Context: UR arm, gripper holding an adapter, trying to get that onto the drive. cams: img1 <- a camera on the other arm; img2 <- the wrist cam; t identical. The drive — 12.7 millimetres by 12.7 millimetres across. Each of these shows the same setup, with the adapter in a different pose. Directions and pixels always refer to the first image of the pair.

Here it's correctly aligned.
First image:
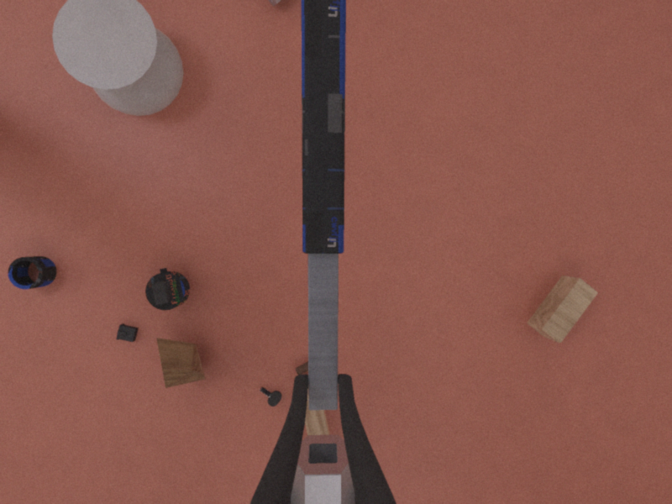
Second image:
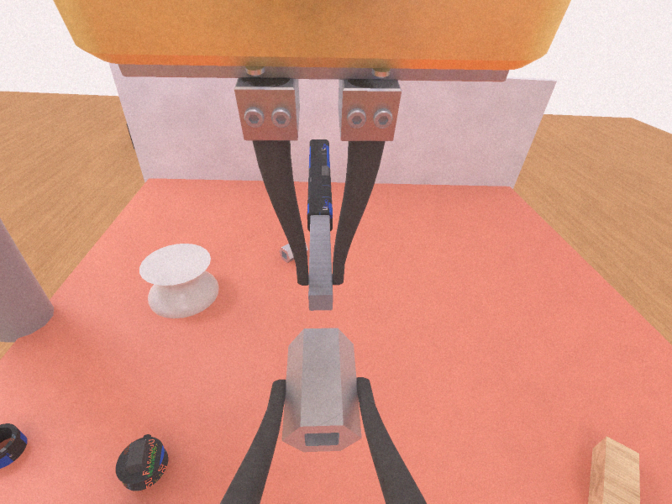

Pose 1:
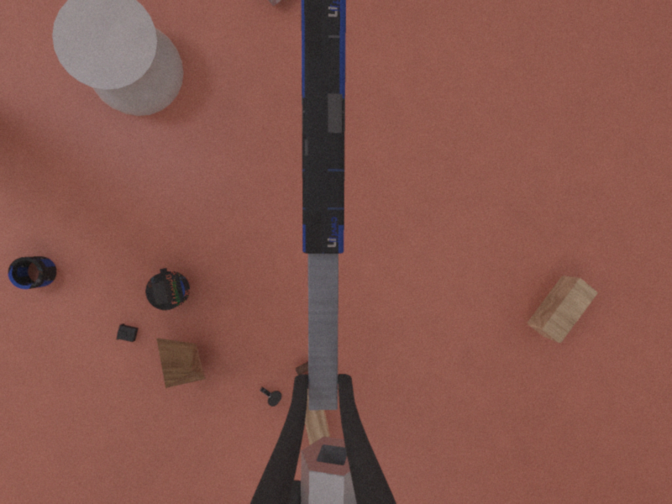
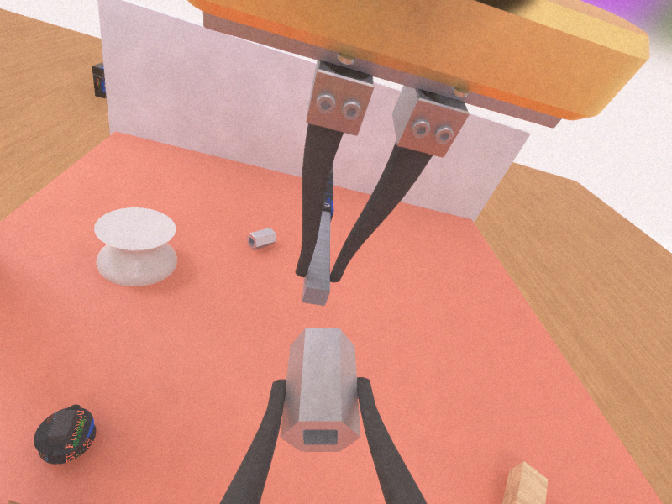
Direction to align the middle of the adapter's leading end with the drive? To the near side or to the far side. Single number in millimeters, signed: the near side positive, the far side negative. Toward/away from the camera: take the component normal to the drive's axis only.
2.0
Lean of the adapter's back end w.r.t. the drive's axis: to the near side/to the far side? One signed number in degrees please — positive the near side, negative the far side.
4
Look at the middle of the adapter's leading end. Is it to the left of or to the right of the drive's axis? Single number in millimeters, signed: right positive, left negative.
4.6

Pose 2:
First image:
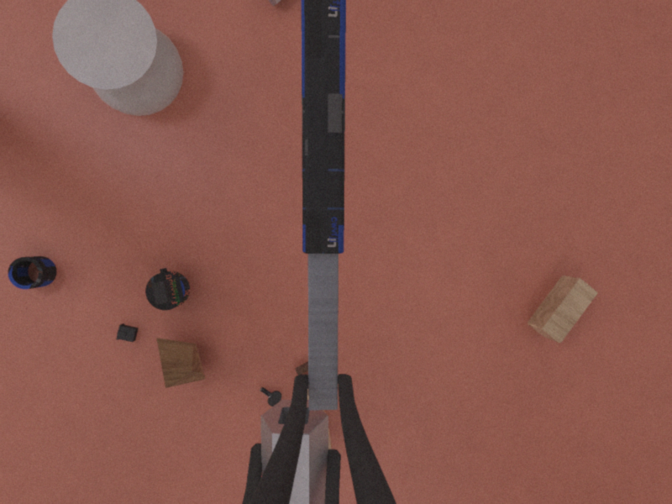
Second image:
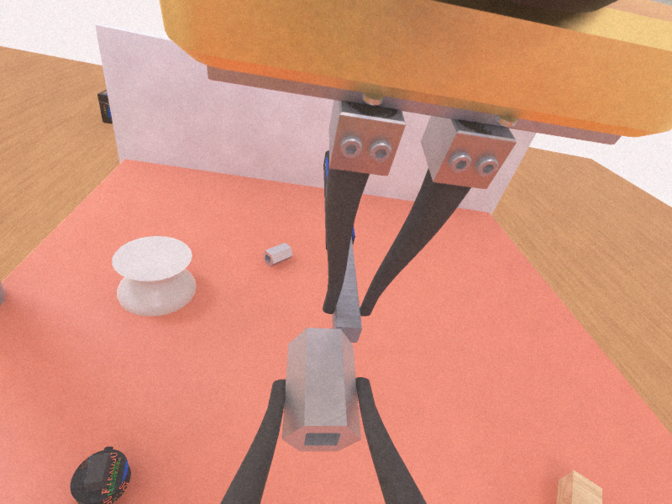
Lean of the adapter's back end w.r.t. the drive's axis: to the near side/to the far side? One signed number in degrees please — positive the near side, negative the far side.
0
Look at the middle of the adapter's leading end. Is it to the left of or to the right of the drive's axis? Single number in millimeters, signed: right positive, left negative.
-12.9

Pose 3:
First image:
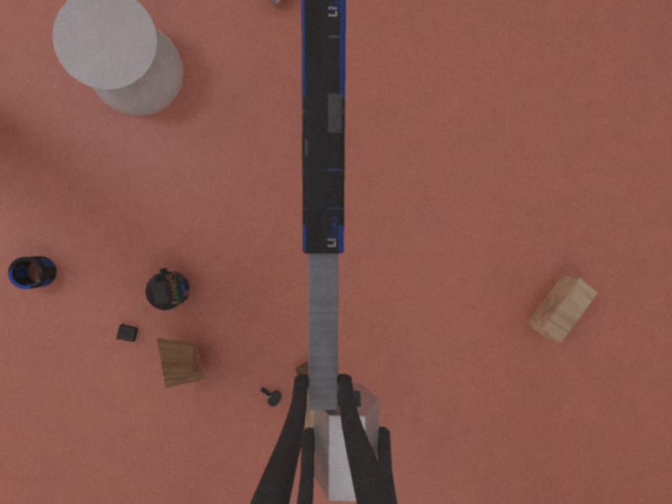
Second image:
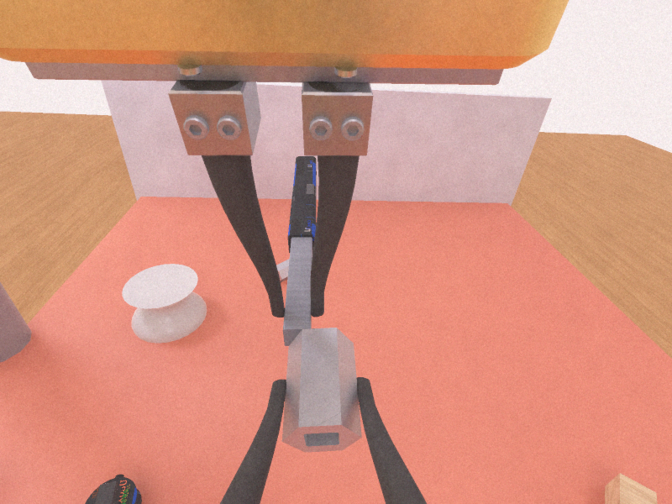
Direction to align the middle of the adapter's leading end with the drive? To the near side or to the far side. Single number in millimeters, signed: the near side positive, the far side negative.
4.8
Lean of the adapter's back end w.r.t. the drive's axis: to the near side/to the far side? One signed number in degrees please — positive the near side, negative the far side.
-3
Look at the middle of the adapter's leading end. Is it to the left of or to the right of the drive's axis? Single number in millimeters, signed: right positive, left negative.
10.8

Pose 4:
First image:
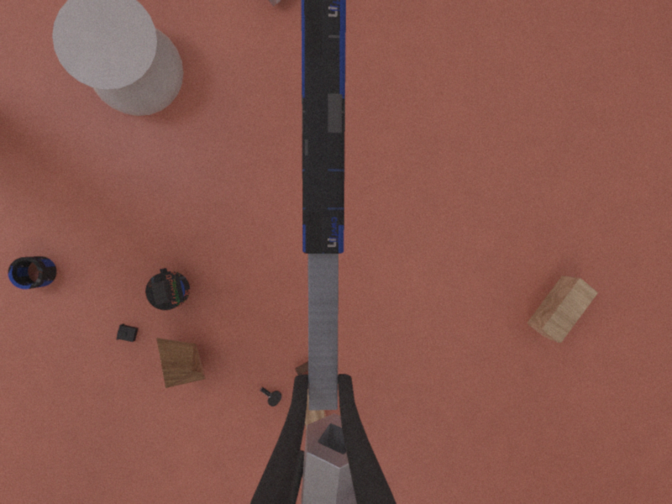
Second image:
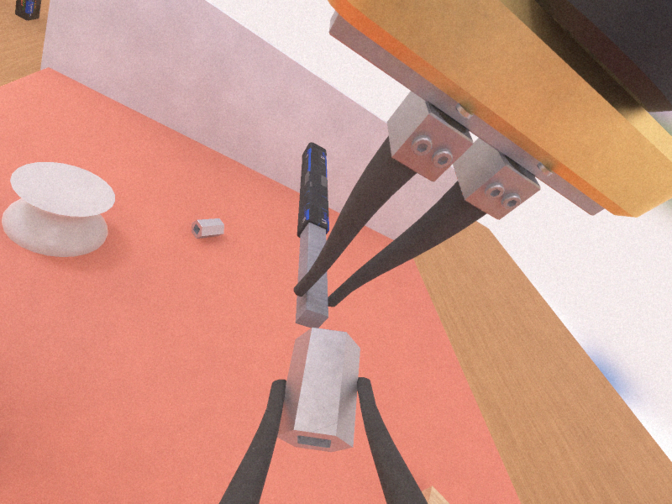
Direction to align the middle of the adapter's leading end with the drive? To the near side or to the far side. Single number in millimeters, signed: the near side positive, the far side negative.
-4.7
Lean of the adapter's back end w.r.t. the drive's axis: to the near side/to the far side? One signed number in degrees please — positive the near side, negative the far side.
-9
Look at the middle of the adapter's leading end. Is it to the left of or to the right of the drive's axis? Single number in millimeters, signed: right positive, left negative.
6.2
